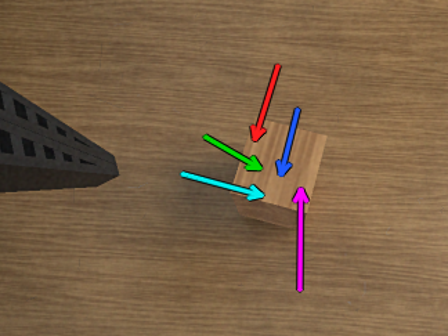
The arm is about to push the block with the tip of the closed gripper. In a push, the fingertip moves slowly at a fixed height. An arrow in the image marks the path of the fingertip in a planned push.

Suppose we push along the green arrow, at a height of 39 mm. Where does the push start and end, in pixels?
From (205, 136) to (259, 168)

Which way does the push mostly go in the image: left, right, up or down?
right

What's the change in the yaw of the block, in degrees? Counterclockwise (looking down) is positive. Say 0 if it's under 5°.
0
